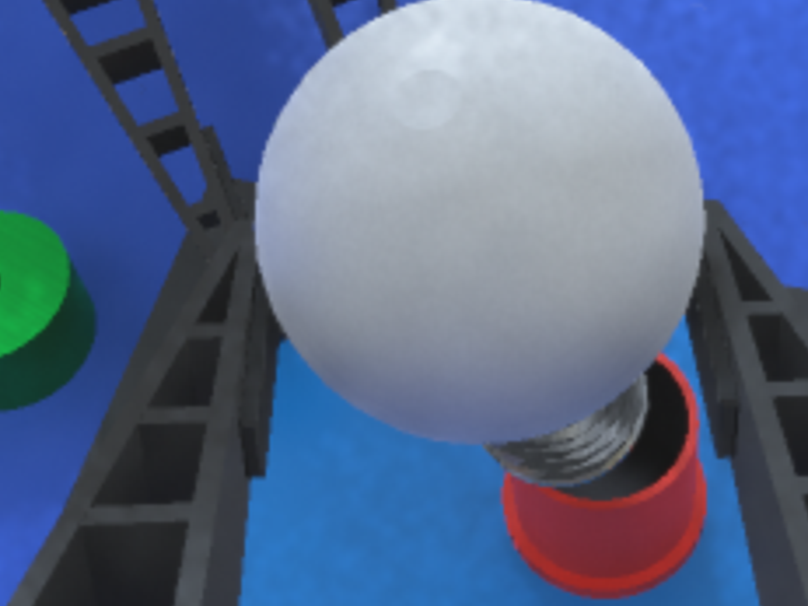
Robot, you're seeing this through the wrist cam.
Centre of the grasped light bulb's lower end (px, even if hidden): [561, 408]
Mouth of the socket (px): [600, 418]
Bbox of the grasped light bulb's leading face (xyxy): [484, 335, 641, 484]
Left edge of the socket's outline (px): [512, 424]
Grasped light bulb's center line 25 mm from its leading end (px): [530, 336]
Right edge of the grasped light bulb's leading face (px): [641, 398]
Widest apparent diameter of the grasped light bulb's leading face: 160 px
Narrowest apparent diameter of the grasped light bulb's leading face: 146 px
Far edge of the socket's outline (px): [594, 341]
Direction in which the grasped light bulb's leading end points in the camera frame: [0.21, 0.48, 0.85]
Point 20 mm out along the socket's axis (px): [596, 355]
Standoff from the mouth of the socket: 10.9 mm
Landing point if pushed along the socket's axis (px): [565, 441]
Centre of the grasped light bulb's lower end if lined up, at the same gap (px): [598, 385]
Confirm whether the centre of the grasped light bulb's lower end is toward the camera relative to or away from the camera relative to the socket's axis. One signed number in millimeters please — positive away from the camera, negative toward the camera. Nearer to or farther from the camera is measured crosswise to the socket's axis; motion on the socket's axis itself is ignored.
-3.4
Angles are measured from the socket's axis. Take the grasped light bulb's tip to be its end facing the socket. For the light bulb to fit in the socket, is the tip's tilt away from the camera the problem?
Yes
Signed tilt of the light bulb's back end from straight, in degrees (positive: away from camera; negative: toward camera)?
-4°
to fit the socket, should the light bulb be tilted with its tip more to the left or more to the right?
left
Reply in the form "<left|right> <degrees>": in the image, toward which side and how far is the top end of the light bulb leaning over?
left 7
